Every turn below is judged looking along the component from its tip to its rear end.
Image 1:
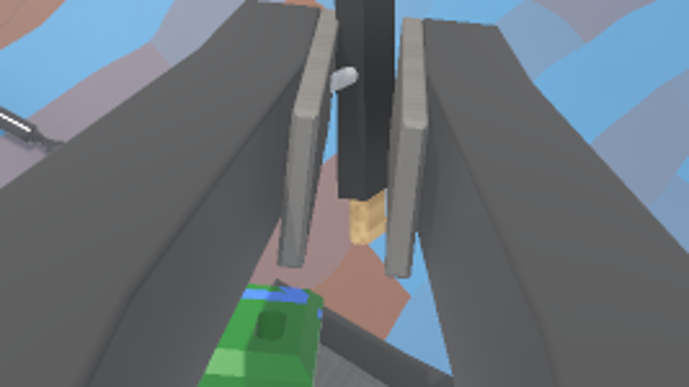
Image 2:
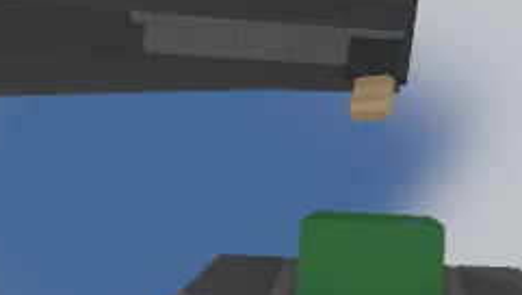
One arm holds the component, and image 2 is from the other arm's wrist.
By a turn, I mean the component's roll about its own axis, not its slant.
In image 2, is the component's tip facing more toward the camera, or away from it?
toward
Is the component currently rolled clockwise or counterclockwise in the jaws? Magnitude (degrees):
26° counterclockwise
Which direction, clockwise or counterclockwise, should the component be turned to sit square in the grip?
clockwise
